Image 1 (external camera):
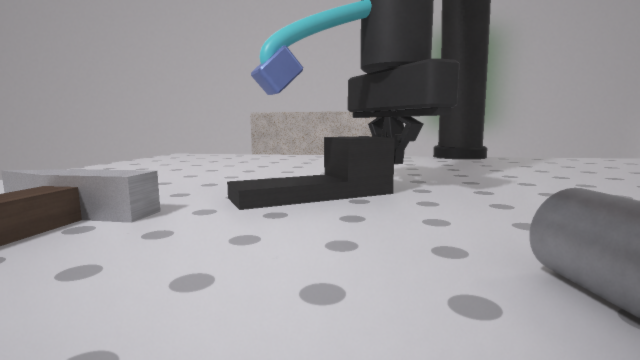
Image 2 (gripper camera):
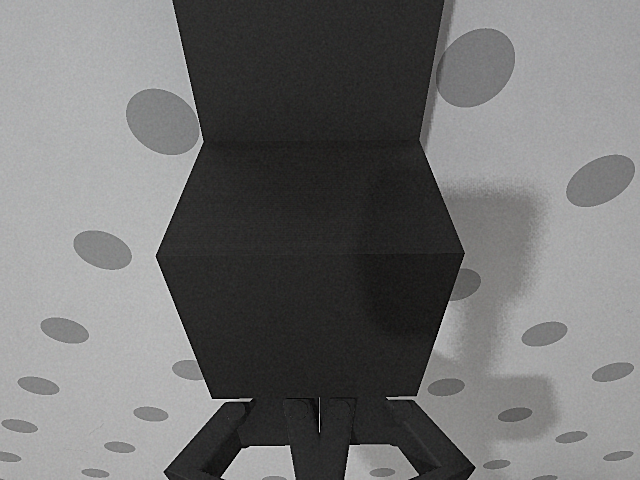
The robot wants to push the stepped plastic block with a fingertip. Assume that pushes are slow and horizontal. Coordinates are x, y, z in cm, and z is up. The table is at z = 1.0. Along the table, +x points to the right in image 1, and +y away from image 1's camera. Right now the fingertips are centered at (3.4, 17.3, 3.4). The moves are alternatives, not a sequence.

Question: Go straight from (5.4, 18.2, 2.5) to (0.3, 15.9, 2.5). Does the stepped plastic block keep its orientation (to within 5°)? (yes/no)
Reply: yes

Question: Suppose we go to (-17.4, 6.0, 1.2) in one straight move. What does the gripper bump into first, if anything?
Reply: The stepped plastic block

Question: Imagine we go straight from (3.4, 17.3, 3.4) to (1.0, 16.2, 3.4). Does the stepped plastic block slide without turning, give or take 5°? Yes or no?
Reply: Yes

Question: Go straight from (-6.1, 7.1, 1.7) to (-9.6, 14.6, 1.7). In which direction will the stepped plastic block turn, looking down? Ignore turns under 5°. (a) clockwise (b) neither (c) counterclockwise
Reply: a

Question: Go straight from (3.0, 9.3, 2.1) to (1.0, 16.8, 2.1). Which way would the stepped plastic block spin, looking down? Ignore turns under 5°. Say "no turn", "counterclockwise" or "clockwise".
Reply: counterclockwise

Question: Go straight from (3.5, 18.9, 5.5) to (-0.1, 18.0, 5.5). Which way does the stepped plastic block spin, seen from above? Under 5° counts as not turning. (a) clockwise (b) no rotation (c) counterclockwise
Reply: c

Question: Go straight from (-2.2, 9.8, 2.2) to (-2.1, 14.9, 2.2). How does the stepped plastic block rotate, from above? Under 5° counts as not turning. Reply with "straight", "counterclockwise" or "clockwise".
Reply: straight

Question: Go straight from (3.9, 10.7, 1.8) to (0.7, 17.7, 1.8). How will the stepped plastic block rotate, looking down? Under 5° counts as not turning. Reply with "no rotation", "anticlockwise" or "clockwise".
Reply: anticlockwise
